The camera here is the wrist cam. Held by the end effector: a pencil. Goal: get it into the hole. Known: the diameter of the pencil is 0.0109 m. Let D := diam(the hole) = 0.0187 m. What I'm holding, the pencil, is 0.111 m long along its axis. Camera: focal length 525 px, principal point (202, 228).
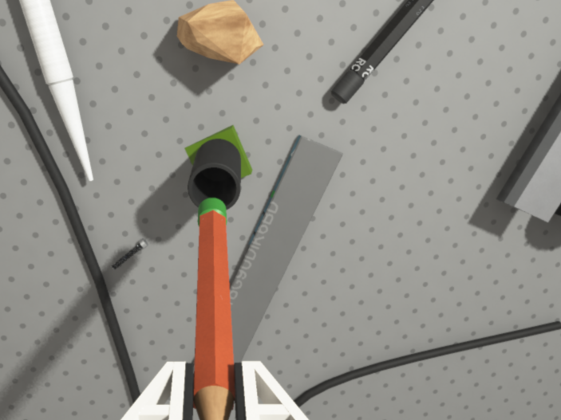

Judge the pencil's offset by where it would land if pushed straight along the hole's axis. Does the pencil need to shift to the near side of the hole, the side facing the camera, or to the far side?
near
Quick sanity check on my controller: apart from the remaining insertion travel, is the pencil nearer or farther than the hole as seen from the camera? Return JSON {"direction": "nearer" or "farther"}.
{"direction": "farther"}
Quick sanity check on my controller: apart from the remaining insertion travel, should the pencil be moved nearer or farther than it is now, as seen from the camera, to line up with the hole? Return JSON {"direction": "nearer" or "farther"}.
{"direction": "nearer"}
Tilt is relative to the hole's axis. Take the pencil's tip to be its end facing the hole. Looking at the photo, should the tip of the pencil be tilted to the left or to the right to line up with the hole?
To the right.
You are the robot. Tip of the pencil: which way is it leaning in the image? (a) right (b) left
b
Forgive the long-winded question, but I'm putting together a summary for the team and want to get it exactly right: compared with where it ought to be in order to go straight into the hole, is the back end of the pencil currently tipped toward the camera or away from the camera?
Away
